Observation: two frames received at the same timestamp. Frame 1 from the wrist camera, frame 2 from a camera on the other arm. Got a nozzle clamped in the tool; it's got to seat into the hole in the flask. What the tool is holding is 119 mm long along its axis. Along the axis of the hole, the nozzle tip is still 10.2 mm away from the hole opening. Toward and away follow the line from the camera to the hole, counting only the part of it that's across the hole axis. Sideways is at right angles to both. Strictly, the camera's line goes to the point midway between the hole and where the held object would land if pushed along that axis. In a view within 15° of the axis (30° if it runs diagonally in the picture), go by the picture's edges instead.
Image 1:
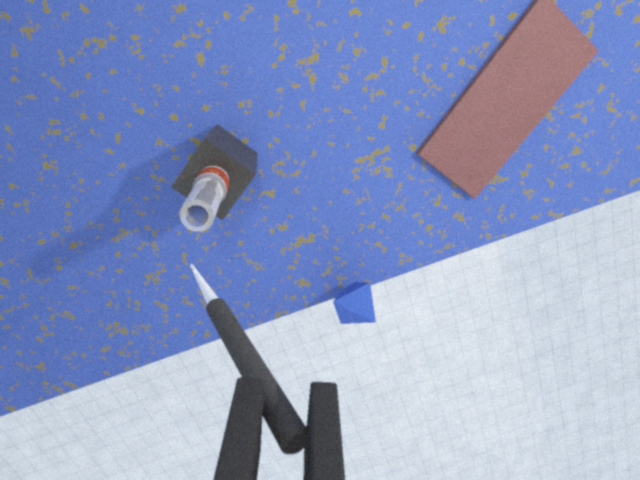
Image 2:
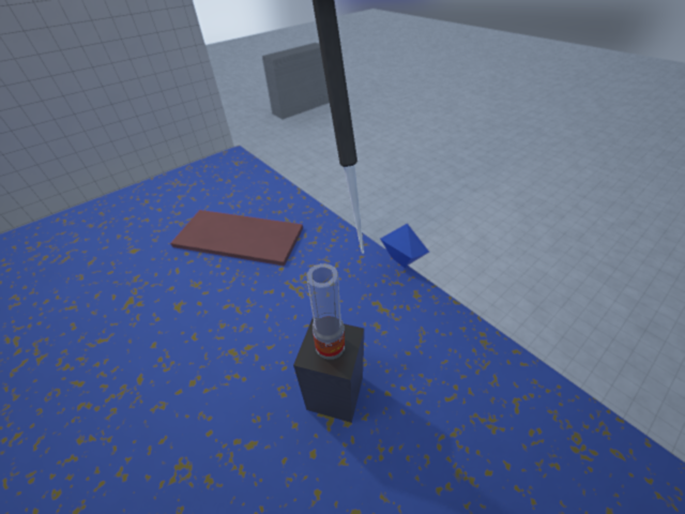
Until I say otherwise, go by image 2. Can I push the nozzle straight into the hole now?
No. Swing the nozzle's rear end 7 degrees right and 20 degrees towards the camera, pivoting on its tip. Move the nozzle 20.9 mm left and 4.5 mm towards the camera. Then push it straight in.
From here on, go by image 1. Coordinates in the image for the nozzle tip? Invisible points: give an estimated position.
[191, 265]
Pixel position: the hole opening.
[196, 216]
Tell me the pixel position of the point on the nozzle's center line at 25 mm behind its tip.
[204, 286]
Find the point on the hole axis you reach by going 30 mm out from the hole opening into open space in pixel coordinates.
[186, 238]
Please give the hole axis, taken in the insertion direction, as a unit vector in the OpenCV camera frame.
[-0.12, -0.36, 0.93]
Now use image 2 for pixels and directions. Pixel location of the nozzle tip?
[362, 252]
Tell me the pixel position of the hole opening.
[322, 275]
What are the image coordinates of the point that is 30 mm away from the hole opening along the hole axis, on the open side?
[317, 230]
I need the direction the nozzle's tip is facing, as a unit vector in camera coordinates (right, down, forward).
[0.17, 0.88, 0.44]
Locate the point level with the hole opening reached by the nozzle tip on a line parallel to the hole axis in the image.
[362, 266]
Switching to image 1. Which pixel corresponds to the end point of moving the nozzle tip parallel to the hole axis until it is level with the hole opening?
[194, 256]
